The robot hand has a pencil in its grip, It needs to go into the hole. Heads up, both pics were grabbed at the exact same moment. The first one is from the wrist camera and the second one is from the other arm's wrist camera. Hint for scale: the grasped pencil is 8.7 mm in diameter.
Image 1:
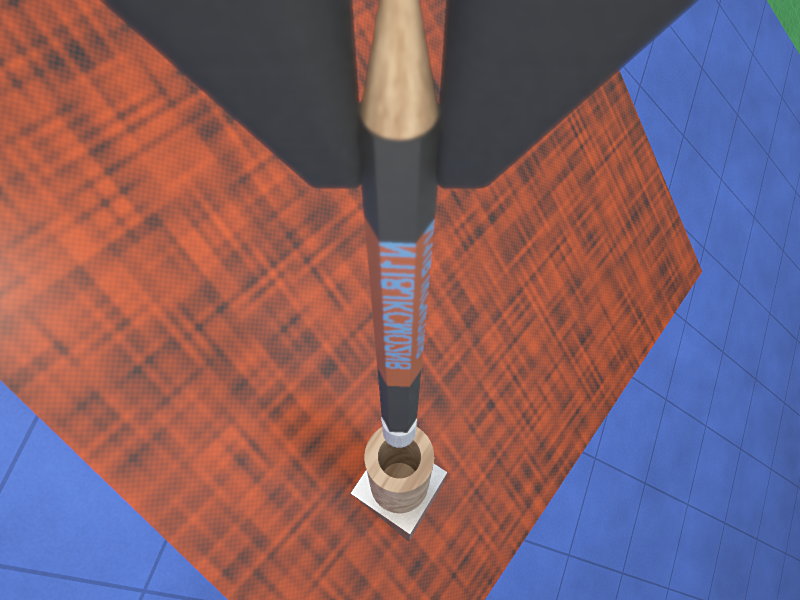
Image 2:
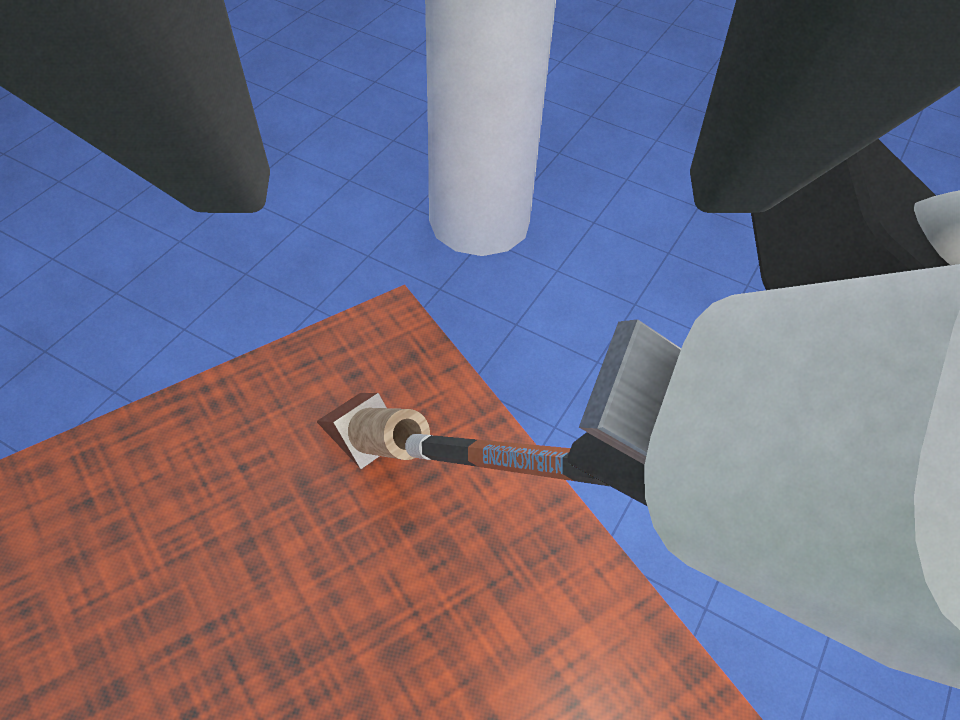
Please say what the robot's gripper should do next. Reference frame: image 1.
Shift the pencil 4 mm down in the image. Then slide it straight in.
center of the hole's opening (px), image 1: (399, 456)
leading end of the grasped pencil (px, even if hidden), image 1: (399, 432)
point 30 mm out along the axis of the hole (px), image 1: (399, 425)
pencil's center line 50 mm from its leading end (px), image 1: (399, 361)
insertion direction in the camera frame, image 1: [0.00, 0.47, 0.88]
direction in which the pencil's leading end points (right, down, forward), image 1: [0.00, 0.47, 0.88]
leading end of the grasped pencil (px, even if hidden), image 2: (415, 445)
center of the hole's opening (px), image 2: (407, 434)
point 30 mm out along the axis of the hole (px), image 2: (444, 437)
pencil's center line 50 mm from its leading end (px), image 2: (484, 453)
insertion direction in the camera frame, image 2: [-0.50, 0.04, 0.87]
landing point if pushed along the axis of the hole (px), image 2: (403, 444)
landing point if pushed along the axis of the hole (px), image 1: (399, 442)

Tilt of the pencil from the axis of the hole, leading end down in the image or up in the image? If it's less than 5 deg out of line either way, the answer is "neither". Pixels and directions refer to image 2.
neither
